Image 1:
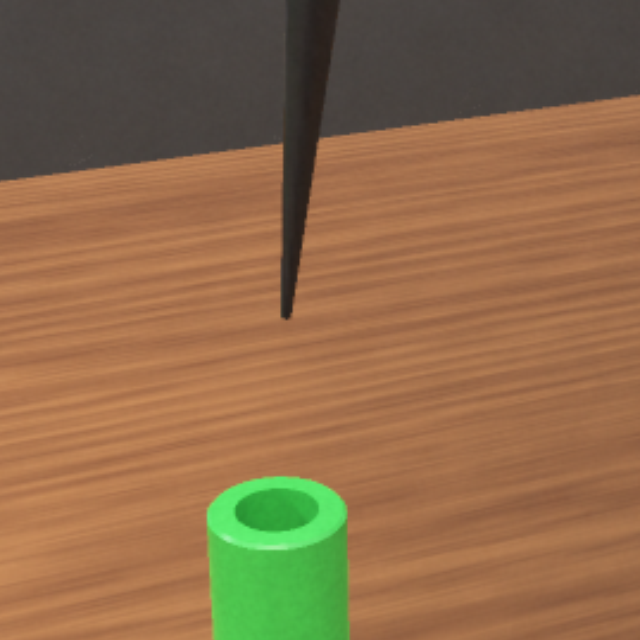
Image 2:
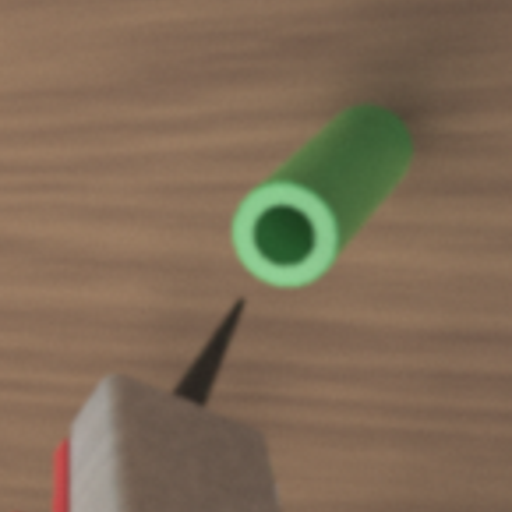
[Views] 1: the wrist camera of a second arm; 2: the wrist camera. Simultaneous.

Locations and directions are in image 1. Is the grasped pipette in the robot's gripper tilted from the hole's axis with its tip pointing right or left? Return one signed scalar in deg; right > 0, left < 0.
-6

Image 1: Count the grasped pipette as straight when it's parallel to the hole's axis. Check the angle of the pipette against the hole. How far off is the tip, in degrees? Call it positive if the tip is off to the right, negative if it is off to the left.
-6°

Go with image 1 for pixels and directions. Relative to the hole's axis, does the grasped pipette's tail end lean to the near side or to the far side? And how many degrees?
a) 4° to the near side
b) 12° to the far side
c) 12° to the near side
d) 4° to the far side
a

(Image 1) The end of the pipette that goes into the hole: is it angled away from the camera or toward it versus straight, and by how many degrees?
Away from the camera, 4°

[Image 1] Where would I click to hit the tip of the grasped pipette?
(285, 316)

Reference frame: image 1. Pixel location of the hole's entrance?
(276, 509)

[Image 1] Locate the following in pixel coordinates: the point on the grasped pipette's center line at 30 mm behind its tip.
(309, 32)

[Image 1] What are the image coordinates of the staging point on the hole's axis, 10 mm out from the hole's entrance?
(273, 426)

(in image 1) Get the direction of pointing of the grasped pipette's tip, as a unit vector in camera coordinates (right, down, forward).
[-0.09, 0.89, 0.44]

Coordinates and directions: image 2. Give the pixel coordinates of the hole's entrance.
(284, 235)

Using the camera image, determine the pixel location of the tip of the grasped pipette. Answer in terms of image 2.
(241, 301)

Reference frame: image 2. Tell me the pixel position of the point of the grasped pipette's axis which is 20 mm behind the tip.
(199, 379)

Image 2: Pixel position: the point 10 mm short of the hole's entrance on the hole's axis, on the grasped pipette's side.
(261, 259)

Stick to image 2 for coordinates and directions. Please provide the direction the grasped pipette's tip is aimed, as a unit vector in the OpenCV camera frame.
[0.34, -0.52, 0.78]

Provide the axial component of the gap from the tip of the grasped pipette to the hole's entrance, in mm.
22.7 mm

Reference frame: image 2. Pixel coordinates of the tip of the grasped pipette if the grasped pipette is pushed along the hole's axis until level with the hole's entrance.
(294, 244)

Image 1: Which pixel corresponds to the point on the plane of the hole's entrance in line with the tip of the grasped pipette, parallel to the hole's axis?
(292, 512)

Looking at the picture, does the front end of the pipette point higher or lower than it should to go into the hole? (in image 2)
higher

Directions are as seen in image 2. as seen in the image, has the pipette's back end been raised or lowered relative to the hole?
it's been lowered.
